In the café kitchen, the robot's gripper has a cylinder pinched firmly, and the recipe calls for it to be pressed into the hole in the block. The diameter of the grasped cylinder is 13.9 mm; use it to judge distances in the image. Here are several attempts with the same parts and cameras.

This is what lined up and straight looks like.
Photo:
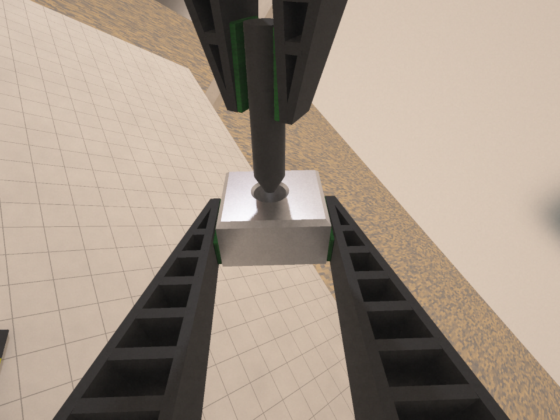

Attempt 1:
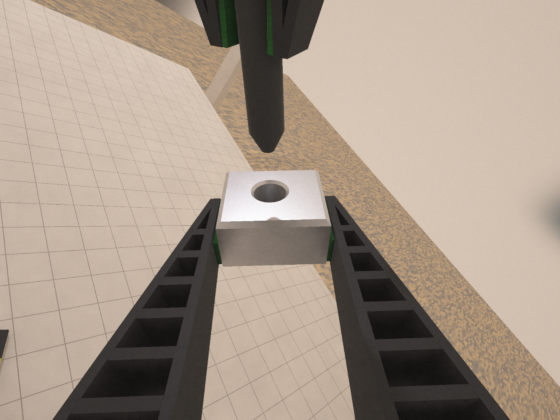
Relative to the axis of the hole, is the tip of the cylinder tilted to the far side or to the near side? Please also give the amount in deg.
Near side, 1°
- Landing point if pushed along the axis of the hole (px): (269,195)
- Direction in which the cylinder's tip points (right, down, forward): [0.04, 0.78, 0.62]

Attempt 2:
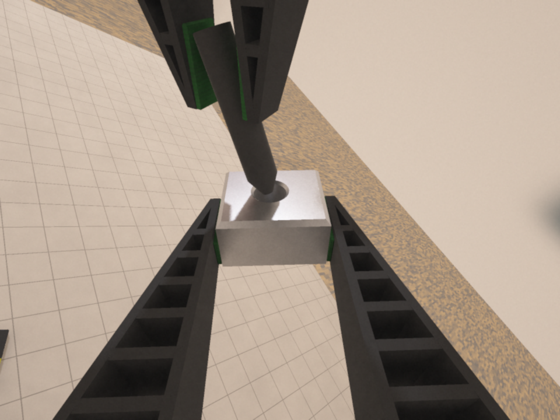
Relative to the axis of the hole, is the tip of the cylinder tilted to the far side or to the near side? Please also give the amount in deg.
Near side, 9°
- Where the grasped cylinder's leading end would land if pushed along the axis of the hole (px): (267,193)
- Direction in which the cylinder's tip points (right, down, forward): [0.27, 0.82, 0.50]

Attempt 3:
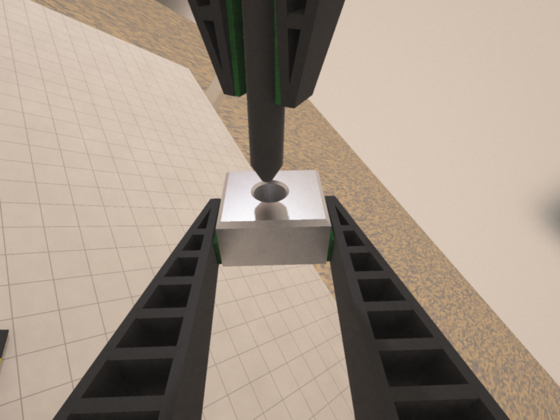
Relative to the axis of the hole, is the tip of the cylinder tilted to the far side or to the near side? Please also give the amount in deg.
Far side, 2°
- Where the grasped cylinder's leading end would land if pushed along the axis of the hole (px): (267,193)
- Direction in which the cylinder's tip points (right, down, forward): [-0.02, 0.74, 0.67]

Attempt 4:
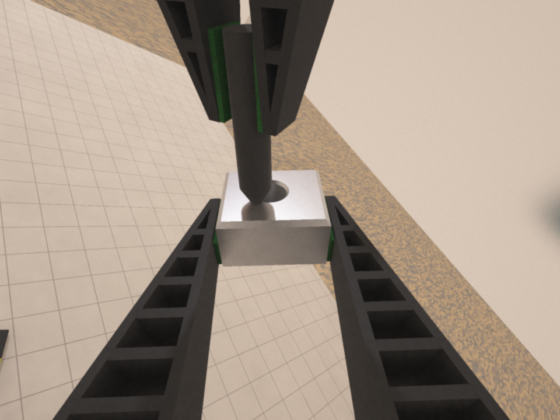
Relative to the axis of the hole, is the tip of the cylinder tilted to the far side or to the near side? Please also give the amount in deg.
0°
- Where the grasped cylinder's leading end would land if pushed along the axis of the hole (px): (256,201)
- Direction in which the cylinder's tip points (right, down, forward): [0.00, 0.77, 0.64]

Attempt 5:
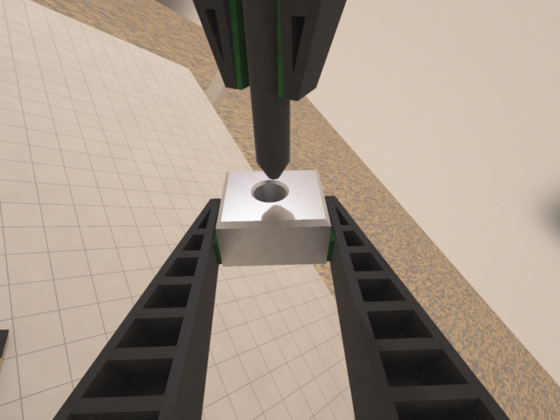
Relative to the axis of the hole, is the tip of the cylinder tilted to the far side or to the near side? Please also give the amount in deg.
Far side, 2°
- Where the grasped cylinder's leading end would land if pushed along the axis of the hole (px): (274,196)
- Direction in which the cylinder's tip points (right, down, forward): [0.02, 0.74, 0.67]

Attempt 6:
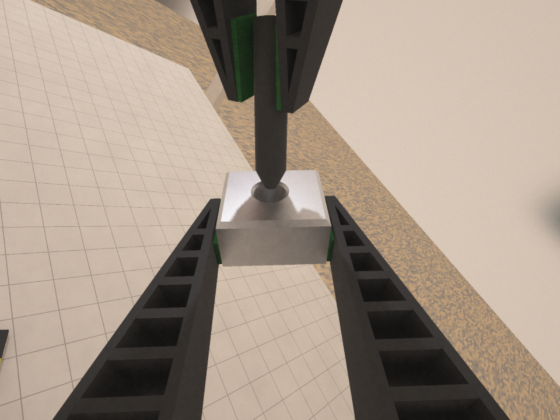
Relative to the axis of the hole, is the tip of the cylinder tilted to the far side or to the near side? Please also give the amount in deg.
Near side, 18°
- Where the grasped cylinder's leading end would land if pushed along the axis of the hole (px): (270,190)
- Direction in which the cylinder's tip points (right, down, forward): [-0.02, 0.93, 0.37]

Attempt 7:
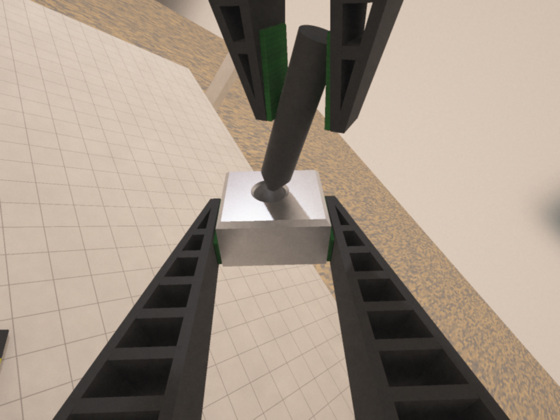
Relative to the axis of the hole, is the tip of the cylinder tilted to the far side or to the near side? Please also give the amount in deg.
Far side, 9°
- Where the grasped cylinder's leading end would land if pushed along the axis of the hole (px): (272,188)
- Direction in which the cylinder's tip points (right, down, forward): [-0.24, 0.65, 0.72]
